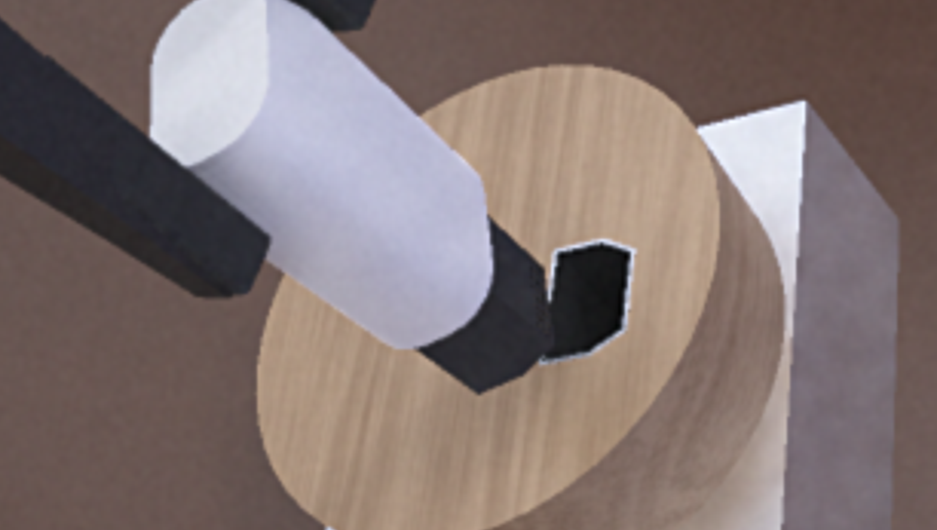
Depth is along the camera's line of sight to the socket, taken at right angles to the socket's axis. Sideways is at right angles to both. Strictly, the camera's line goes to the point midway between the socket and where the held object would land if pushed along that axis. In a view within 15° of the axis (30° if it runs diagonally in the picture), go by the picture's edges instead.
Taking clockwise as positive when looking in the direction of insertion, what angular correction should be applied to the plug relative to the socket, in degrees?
13°
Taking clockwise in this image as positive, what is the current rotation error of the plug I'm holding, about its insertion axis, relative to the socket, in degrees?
-13°
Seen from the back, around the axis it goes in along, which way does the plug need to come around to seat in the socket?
Clockwise
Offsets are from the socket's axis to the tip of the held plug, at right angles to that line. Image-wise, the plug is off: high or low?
Low
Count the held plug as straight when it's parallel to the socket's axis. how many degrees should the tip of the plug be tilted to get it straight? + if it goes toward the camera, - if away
+2°
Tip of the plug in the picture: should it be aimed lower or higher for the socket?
lower
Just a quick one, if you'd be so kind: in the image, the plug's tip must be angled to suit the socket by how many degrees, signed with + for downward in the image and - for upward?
+2°
